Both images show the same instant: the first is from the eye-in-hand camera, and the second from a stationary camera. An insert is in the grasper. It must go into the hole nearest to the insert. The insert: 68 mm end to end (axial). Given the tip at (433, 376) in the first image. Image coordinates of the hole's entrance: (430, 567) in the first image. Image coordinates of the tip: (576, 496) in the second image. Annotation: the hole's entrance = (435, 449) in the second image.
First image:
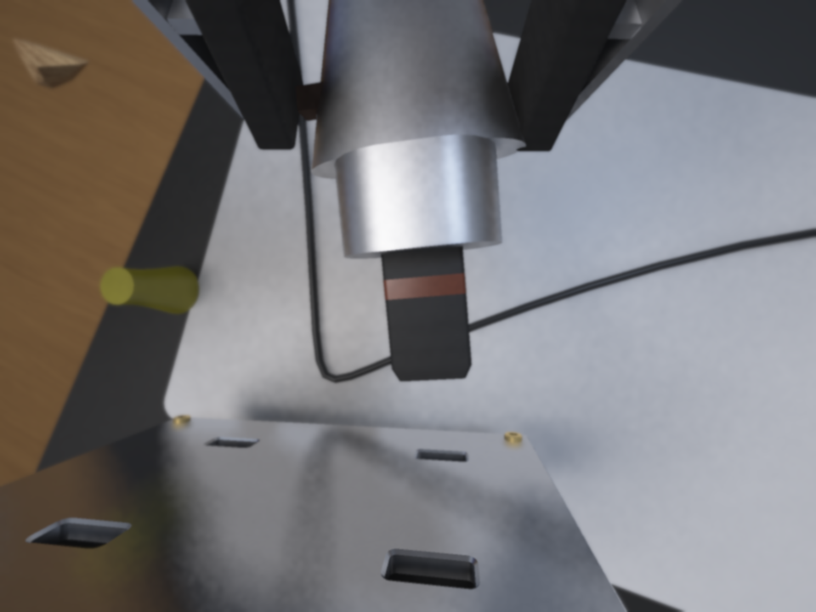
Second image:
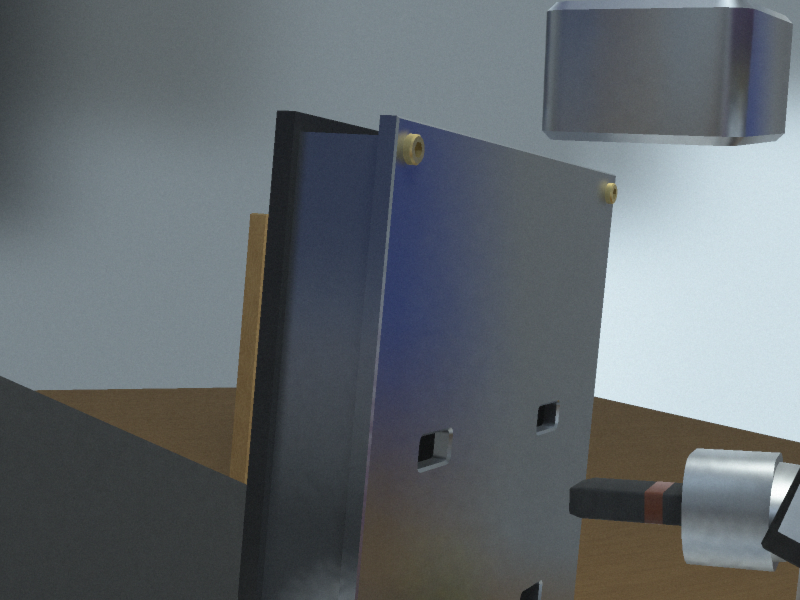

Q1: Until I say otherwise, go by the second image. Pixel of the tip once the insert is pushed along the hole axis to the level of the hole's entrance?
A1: (434, 469)

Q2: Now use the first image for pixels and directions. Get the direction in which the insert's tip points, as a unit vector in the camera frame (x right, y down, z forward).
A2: [0.09, 0.99, 0.08]

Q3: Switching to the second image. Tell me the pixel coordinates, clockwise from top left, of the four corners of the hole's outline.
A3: (421, 437), (452, 429), (449, 460), (418, 470)

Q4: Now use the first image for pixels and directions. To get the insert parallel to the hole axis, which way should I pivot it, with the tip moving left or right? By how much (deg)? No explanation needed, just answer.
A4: 5° left

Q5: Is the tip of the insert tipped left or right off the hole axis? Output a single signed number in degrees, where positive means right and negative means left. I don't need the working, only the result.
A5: 5

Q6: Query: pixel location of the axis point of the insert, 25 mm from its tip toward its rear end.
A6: (420, 233)

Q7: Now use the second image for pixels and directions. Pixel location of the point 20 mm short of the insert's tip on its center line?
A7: (682, 503)

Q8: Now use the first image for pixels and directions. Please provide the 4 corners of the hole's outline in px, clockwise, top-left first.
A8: (390, 550), (474, 558), (476, 587), (383, 577)

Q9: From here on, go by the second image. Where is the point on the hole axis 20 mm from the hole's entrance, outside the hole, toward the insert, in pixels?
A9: (526, 466)

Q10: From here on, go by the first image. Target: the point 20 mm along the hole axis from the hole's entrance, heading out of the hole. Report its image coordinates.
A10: (431, 445)

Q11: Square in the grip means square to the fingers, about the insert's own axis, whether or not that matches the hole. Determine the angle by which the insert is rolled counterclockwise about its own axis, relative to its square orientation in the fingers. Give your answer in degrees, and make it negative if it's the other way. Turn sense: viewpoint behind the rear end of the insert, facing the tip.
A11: -8

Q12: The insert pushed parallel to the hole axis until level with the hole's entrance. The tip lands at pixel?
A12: (431, 551)

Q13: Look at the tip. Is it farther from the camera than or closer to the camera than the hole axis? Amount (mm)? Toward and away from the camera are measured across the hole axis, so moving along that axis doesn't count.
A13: 4 mm farther

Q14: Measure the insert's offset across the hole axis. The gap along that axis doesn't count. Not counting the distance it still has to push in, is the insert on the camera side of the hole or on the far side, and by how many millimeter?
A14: On the far side, 4 mm.

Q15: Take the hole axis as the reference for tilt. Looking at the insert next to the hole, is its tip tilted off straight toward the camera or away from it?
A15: Its tip is tilted off away from the camera.

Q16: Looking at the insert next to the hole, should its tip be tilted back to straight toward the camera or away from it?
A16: Its tip should be tilted back toward the camera.

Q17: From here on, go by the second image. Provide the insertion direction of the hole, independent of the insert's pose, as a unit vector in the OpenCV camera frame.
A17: [-0.88, -0.11, 0.46]

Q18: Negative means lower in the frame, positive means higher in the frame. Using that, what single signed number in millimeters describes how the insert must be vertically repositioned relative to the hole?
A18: +4 mm

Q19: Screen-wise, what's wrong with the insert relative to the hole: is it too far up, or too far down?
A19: It's too far down on the screen.
